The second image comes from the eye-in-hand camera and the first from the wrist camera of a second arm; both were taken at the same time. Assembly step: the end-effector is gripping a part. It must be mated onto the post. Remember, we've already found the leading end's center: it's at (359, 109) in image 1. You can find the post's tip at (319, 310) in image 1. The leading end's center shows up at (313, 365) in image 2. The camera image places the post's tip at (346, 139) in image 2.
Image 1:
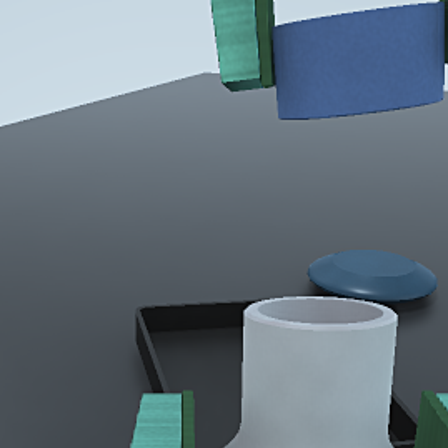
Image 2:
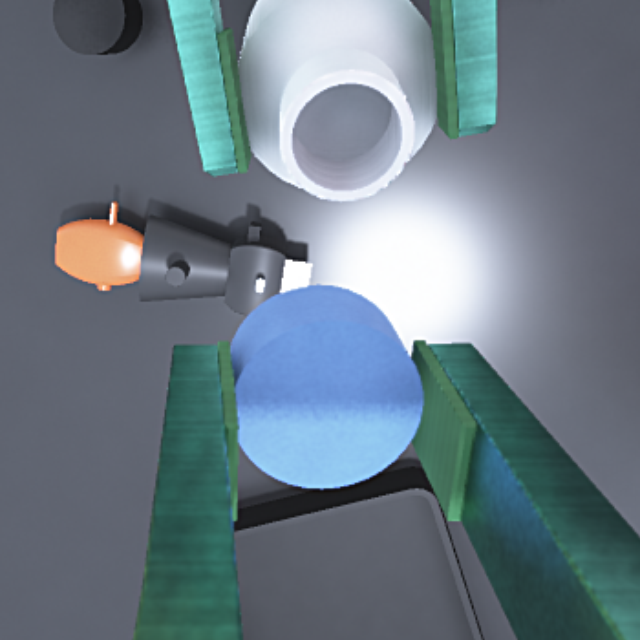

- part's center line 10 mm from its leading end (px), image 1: (356, 45)
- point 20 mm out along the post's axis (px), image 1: (327, 171)
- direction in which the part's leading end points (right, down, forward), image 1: [0.12, 0.92, 0.38]
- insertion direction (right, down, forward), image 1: [0.00, 0.95, 0.31]
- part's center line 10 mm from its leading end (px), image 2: (322, 394)
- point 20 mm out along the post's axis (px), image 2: (353, 177)
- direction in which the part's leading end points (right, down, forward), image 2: [0.02, -0.43, 0.90]
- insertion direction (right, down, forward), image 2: [0.12, -0.51, 0.85]
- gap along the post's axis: 29.1 mm
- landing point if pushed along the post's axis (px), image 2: (309, 286)
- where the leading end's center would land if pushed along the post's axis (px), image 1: (348, 280)
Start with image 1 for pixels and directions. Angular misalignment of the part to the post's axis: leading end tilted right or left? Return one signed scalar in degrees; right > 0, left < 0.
5.9
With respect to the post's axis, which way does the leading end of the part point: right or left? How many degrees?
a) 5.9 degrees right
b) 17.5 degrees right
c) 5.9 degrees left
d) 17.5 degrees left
a
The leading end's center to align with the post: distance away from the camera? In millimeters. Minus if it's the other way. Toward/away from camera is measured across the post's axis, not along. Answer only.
-27.8
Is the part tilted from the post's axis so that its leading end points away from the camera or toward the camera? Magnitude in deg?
5.3 degrees away
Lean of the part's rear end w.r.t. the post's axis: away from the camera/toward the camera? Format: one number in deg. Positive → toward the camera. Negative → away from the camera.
5.3
